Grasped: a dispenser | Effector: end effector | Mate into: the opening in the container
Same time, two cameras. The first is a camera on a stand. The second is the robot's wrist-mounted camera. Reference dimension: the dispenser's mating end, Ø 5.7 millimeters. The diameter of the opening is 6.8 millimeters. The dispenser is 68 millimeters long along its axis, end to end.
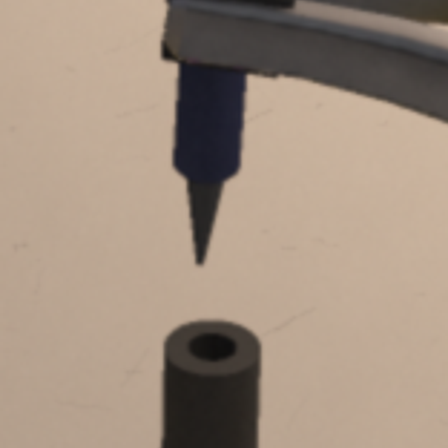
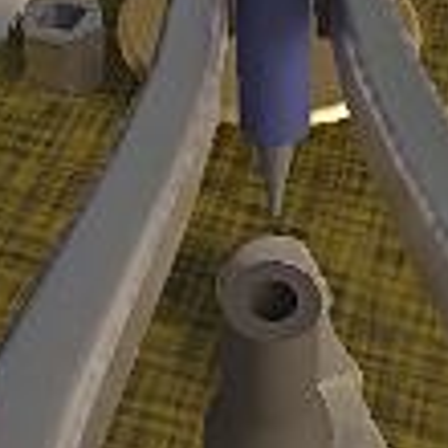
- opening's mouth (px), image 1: [212, 347]
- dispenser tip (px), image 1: [199, 263]
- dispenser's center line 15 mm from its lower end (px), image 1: [206, 170]
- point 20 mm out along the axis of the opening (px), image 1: [216, 222]
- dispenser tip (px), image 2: [274, 213]
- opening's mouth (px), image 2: [271, 300]
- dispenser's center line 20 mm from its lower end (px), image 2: [274, 95]
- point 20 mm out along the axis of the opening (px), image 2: [275, 185]
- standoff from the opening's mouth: 13.3 mm
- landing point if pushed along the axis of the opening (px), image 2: [272, 288]
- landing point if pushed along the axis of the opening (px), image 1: [197, 346]
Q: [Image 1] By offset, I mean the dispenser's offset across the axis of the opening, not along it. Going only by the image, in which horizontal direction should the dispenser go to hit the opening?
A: Rightward
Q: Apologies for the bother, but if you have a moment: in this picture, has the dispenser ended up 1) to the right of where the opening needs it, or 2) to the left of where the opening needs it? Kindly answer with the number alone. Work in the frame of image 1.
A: 2
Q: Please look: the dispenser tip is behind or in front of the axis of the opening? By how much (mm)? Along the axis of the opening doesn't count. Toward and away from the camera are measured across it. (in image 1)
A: 0.2 mm behind
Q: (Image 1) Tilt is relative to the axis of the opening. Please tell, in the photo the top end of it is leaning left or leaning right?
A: right
